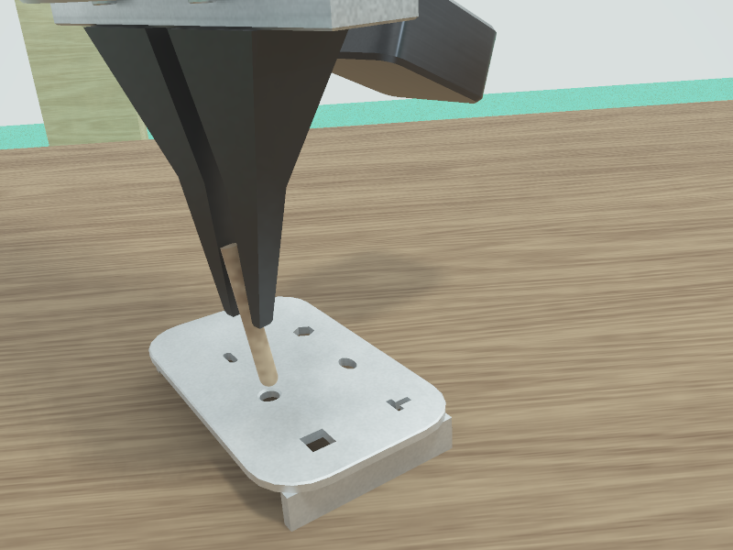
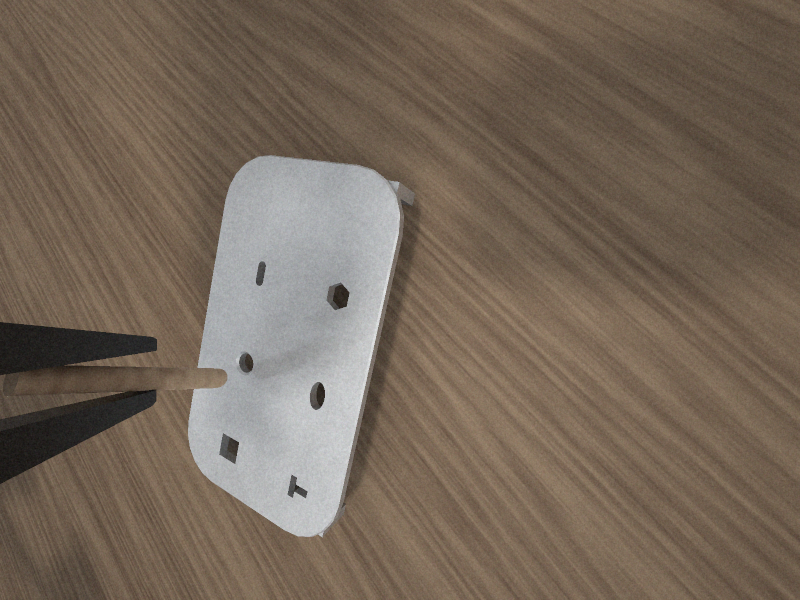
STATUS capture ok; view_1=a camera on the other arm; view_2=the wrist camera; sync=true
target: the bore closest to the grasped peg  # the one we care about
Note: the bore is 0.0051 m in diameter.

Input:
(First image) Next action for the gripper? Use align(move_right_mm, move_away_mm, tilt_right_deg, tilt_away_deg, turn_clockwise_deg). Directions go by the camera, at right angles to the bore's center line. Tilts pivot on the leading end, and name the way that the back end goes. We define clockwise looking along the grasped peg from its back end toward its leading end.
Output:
align(-0.7, 3.1, 8, -9, 0)
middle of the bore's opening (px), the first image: (269, 394)
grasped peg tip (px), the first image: (271, 385)
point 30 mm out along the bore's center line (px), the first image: (255, 287)
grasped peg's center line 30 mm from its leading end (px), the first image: (237, 271)
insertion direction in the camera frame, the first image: [0.05, 0.91, 0.40]
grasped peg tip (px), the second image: (225, 378)
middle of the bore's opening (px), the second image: (244, 363)
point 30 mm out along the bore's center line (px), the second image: (101, 396)
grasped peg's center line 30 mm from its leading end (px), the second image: (66, 379)
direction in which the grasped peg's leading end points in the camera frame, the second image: [0.40, 0.21, 0.89]
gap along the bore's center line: 4.6 mm
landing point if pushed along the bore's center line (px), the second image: (240, 374)
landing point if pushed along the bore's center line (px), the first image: (273, 400)
